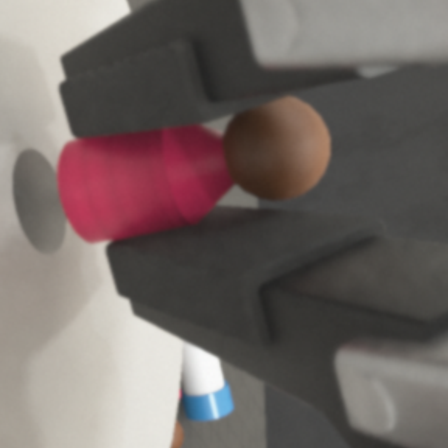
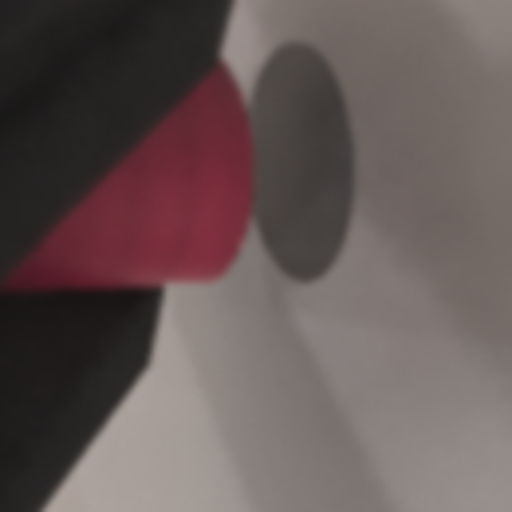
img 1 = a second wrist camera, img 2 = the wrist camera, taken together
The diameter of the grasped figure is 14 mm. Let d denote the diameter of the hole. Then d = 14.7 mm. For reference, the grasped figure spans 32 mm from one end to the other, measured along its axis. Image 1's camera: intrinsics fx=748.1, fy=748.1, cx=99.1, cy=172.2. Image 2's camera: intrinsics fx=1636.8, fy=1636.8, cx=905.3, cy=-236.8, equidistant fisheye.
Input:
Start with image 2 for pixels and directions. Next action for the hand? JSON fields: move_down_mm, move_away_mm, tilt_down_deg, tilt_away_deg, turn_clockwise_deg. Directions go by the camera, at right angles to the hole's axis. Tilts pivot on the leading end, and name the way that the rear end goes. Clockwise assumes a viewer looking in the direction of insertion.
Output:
{"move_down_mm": 0.0, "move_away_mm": 0.0, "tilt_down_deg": 0, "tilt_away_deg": 0, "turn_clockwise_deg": 0}
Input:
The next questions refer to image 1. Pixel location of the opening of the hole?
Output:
(40, 201)
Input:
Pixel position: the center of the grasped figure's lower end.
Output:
(80, 192)
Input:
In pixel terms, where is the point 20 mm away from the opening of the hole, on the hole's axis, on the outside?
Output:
(180, 169)
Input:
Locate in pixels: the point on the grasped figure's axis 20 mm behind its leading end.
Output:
(227, 158)
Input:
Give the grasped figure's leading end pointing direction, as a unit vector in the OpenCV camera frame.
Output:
[-0.90, 0.21, 0.38]
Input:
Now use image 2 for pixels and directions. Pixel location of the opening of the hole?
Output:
(296, 161)
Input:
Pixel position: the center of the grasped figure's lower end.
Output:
(206, 162)
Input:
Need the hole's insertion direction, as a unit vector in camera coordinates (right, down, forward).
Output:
[0.66, 0.12, 0.74]
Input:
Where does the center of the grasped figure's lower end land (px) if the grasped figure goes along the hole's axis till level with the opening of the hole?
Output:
(296, 161)
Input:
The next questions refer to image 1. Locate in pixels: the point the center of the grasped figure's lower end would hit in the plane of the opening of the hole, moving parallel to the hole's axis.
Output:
(40, 201)
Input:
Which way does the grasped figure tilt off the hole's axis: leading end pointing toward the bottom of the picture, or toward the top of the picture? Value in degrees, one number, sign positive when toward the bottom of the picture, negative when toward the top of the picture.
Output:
0
